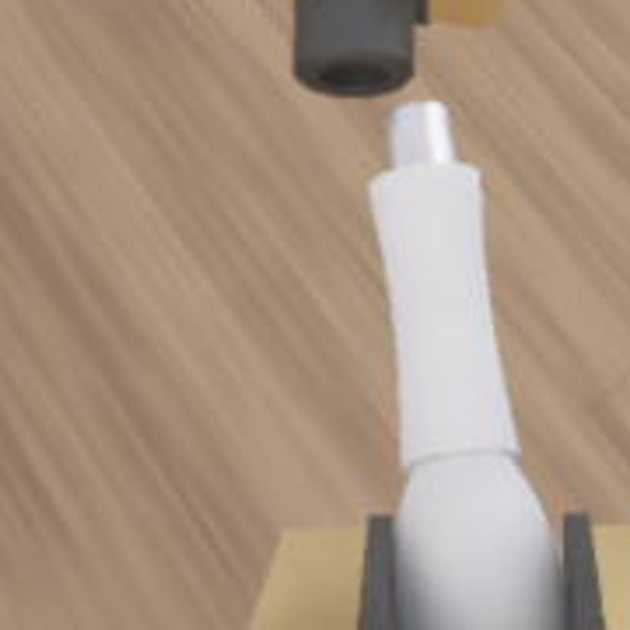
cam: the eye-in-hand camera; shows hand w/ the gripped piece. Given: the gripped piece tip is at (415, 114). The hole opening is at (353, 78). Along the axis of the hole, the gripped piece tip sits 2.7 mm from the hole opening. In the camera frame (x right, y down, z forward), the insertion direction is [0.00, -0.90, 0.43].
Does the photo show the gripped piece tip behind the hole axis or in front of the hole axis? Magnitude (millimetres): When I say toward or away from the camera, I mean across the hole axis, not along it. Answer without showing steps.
0.4 mm in front
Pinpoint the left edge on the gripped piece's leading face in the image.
(381, 118)
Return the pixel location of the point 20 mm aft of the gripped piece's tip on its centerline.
(455, 422)
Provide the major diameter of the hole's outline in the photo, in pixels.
70
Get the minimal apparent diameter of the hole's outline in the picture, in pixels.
26
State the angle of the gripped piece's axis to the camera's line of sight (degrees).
69.4
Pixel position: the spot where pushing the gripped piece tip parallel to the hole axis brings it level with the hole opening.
(414, 76)
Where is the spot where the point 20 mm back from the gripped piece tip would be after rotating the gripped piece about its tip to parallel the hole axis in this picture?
(417, 424)
